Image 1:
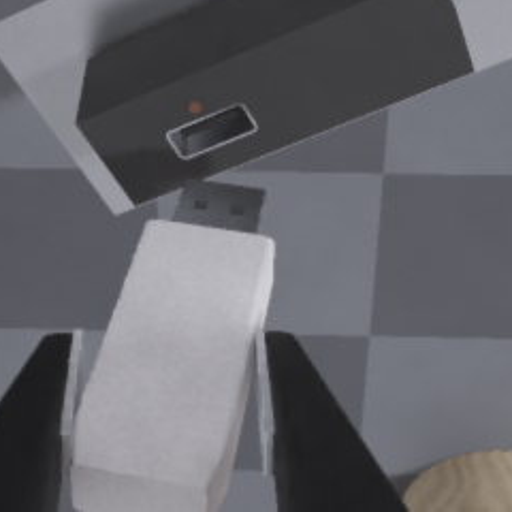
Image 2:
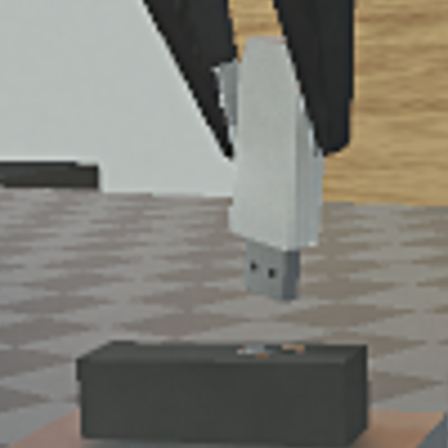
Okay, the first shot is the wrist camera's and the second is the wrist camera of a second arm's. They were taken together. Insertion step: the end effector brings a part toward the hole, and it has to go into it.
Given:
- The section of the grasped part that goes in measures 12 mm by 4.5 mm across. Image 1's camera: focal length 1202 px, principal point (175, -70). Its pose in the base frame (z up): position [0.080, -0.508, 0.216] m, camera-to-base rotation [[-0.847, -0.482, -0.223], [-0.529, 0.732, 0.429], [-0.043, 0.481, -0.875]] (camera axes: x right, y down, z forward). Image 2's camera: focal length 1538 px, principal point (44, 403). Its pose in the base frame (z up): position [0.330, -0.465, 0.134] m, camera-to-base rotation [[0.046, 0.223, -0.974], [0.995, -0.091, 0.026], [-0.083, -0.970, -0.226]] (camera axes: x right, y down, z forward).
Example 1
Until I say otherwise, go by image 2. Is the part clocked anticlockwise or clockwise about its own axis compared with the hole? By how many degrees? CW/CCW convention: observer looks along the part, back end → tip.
clockwise, 28 degrees
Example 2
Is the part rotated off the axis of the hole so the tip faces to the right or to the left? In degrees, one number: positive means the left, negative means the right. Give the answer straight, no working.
6
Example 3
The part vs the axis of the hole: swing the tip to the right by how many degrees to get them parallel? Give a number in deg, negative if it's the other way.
6
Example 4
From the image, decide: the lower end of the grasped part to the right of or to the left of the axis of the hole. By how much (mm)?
0 mm
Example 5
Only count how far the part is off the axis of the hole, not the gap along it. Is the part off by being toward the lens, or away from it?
Away from the lens, 4 mm.
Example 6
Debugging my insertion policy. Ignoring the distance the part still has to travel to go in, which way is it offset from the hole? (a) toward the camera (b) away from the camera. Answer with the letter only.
b
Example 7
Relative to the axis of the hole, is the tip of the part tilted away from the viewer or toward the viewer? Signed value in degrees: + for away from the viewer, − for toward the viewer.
8
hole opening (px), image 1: (211, 131)
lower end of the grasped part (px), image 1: (226, 194)
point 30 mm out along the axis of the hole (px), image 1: (208, 273)
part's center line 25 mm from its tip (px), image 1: (190, 319)
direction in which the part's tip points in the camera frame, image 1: [0.22, -0.45, 0.86]
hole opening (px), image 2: (271, 351)
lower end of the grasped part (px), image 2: (270, 294)
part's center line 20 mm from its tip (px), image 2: (276, 200)
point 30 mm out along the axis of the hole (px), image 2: (263, 206)
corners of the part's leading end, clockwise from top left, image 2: (242, 289), (258, 285), (298, 300), (282, 304)
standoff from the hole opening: 11 mm
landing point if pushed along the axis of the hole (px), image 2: (272, 347)
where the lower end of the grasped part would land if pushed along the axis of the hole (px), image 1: (226, 145)
